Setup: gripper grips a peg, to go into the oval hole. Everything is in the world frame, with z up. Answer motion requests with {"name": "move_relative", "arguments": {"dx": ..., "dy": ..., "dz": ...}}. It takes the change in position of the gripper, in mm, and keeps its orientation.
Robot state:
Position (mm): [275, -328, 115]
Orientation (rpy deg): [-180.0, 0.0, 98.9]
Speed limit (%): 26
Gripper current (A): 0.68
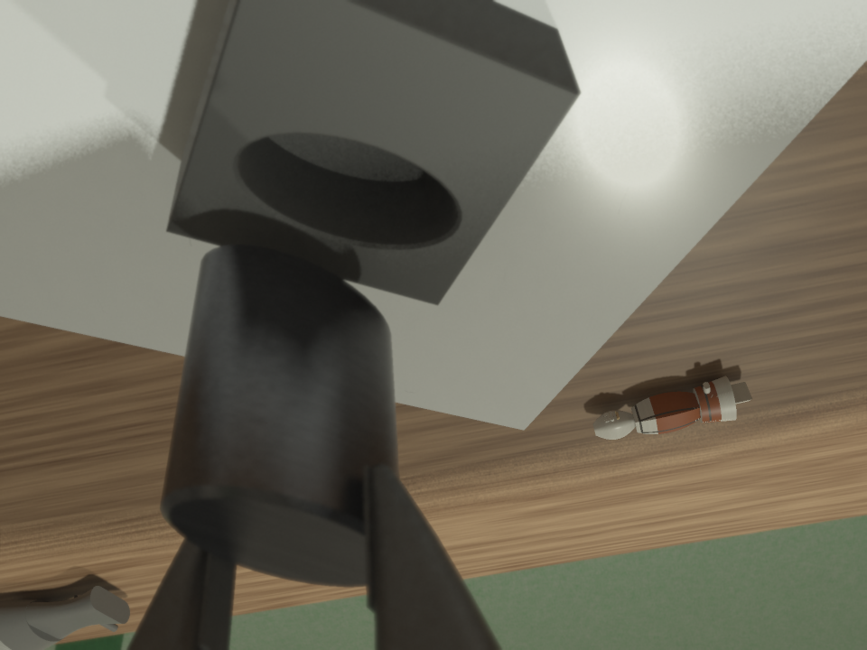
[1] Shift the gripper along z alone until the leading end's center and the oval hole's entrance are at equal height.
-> {"name": "move_relative", "arguments": {"dx": 0, "dy": 0, "dz": -10}}
